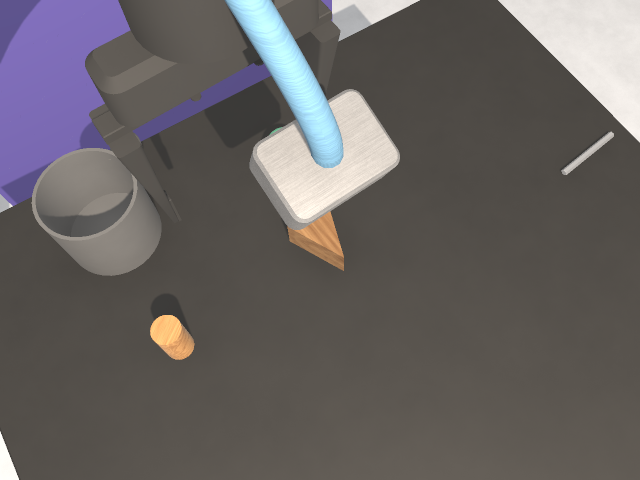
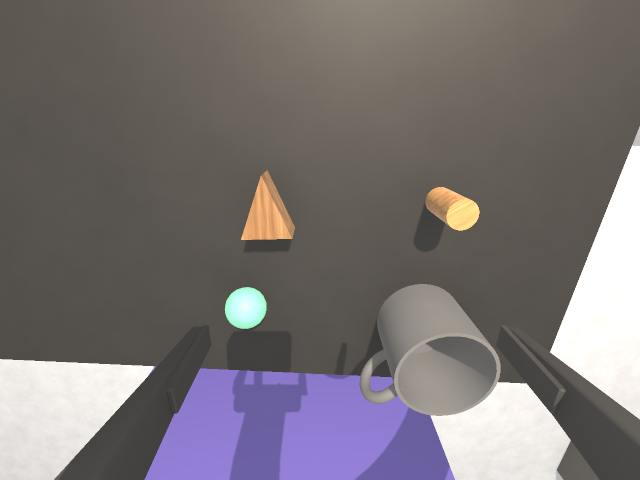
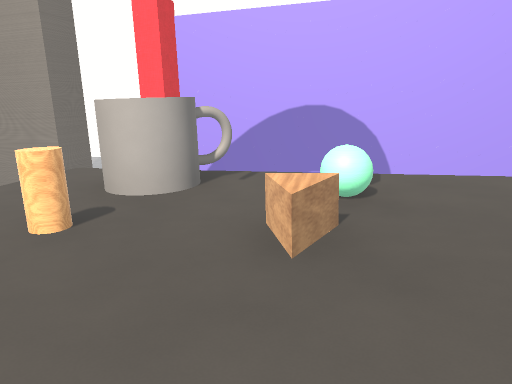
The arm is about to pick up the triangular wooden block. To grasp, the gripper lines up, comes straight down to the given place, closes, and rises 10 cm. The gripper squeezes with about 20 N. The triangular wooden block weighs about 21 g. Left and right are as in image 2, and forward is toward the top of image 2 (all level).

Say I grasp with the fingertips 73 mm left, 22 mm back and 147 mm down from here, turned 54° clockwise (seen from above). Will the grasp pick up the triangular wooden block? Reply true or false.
false
